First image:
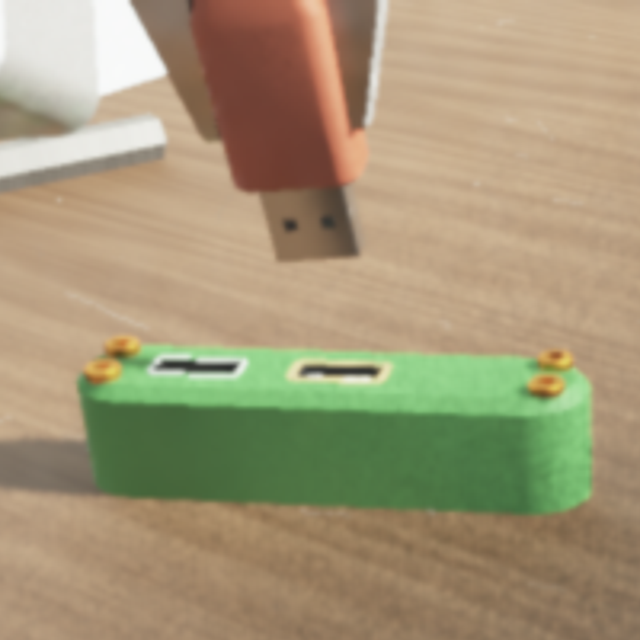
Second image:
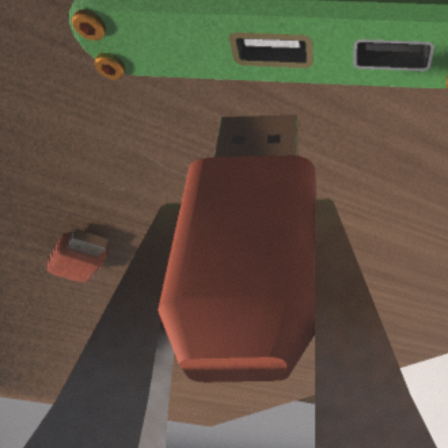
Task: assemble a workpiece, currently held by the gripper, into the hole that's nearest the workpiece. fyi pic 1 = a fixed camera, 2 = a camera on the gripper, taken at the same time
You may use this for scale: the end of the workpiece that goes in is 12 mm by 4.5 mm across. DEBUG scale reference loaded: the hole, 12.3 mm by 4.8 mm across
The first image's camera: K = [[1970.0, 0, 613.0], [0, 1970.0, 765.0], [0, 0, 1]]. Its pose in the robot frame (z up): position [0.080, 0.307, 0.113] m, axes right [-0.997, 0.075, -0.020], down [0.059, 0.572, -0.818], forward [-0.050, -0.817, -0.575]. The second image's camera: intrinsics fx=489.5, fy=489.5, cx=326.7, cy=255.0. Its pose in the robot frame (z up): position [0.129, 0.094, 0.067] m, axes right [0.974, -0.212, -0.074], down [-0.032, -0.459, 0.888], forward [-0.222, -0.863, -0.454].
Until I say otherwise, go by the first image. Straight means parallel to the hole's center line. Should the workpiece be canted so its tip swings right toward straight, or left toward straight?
Left

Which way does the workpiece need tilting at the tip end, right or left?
Left

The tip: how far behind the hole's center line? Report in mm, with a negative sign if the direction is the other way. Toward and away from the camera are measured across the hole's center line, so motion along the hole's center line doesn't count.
-0.5

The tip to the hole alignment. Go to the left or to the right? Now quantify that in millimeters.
right, 0.8 mm

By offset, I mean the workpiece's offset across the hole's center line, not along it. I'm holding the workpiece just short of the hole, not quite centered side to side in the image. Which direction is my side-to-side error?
Leftward.

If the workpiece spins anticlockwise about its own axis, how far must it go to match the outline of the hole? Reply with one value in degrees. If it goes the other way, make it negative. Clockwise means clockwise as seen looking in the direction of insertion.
-1

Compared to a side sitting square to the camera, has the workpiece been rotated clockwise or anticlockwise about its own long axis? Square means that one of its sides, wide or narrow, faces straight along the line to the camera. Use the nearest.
clockwise

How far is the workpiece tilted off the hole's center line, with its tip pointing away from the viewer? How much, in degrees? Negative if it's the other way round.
+7

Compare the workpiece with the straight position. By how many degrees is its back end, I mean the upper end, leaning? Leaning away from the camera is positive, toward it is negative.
-7°

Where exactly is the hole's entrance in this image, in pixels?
(339, 371)

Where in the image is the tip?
(321, 253)

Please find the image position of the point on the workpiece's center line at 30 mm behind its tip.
(269, 43)

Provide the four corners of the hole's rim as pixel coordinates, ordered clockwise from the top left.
(302, 363), (384, 366), (377, 379), (294, 377)

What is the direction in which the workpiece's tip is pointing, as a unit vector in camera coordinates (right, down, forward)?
[0.12, 0.73, 0.68]

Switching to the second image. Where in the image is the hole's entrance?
(271, 50)

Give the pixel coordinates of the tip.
(260, 126)

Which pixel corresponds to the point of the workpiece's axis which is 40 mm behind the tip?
(236, 363)

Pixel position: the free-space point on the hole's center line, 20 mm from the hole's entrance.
(256, 138)

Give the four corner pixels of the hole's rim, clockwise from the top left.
(235, 37), (305, 40), (307, 63), (239, 60)

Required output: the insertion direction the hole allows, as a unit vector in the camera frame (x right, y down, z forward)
[0.07, -0.89, 0.45]

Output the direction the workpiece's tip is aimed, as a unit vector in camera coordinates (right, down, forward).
[-0.01, -0.81, 0.58]

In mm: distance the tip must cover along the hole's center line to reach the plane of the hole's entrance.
18.0 mm

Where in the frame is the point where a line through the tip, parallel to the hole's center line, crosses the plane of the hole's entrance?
(274, 47)

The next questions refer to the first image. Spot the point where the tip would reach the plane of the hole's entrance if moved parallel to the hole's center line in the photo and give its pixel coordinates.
(334, 373)
